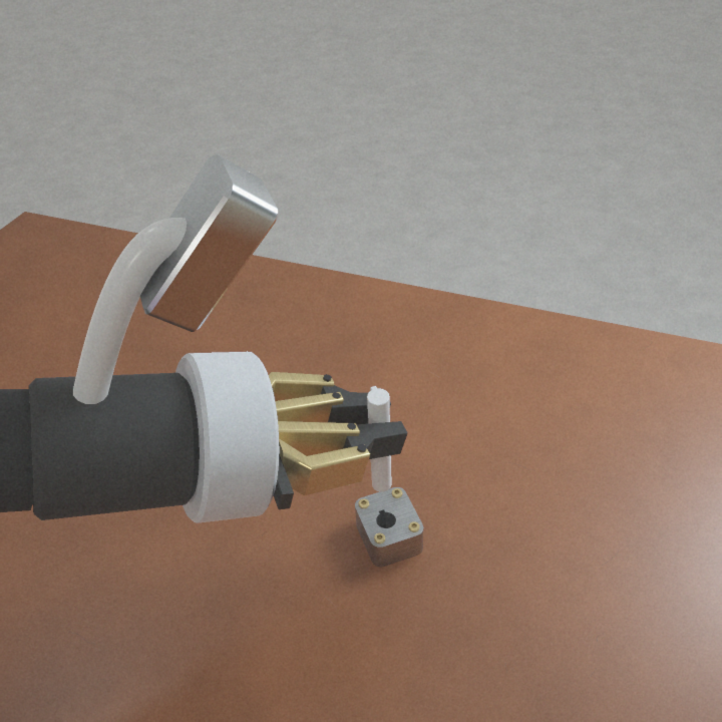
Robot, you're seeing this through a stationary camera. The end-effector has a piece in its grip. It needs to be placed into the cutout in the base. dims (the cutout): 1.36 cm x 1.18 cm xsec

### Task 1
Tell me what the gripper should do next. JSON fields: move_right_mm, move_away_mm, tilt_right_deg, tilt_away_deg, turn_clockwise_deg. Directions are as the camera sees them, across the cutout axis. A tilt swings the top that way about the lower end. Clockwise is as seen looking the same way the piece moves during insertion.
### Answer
{"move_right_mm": 1.8, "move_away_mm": -5.8, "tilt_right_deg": 0, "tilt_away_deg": 5, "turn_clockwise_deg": 0}
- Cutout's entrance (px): [386, 520]
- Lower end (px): [381, 484]
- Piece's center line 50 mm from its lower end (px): [379, 429]
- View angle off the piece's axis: 34°
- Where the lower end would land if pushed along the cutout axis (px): [382, 512]
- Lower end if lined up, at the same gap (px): [385, 492]
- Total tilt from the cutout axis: 5°
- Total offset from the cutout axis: 6.1 mm
